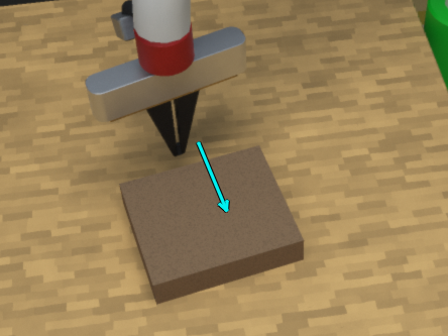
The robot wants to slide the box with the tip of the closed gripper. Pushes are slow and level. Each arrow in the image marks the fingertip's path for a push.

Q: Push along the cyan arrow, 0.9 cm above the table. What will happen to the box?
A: It slides, and turns clockwise by about 10° (seen from above).
